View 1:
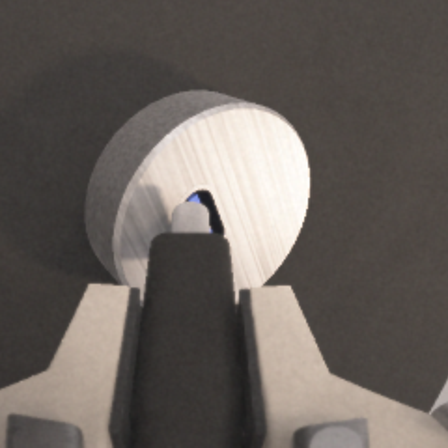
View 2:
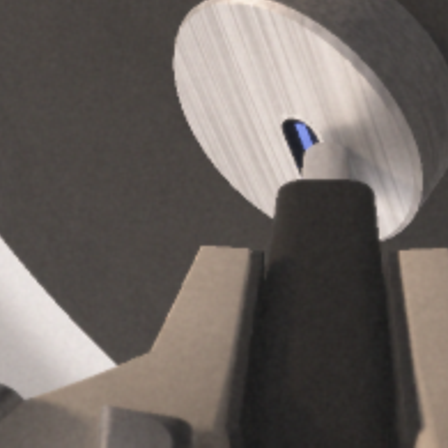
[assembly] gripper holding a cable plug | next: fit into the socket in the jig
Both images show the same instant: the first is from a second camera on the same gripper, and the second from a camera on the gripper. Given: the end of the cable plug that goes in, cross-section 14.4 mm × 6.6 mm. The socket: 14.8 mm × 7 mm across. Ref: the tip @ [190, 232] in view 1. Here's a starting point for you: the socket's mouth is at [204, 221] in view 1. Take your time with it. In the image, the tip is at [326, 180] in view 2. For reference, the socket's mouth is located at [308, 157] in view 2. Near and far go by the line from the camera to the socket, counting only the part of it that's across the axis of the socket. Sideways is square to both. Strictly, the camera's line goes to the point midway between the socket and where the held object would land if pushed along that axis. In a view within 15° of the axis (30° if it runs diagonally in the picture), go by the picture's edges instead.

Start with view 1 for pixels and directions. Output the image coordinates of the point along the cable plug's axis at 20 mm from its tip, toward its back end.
[189, 312]
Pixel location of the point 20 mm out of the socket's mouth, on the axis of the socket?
[275, 266]
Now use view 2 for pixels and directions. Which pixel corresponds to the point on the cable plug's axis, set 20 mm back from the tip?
[324, 278]
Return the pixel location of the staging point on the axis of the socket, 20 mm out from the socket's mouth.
[222, 240]
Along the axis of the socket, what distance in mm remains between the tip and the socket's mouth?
2.4 mm
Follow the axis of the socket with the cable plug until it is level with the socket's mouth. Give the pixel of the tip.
[335, 170]
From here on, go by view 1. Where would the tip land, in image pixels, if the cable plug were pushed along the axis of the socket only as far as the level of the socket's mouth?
[183, 227]
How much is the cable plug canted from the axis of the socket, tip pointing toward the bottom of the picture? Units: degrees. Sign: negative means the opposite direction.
-30
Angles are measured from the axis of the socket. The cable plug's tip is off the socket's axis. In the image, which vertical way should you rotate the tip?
Down
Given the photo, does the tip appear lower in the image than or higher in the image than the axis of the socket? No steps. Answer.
Lower
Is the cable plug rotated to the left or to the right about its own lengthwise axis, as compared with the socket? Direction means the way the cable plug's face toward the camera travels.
Right
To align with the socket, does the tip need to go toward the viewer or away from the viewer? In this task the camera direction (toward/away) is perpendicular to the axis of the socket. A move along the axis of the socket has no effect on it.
Away
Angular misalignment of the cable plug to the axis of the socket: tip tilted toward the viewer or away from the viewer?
Away
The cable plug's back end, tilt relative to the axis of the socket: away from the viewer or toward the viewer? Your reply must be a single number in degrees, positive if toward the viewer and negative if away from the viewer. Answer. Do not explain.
18
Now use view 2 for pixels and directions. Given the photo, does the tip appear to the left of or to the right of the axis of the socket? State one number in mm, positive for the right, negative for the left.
4.3
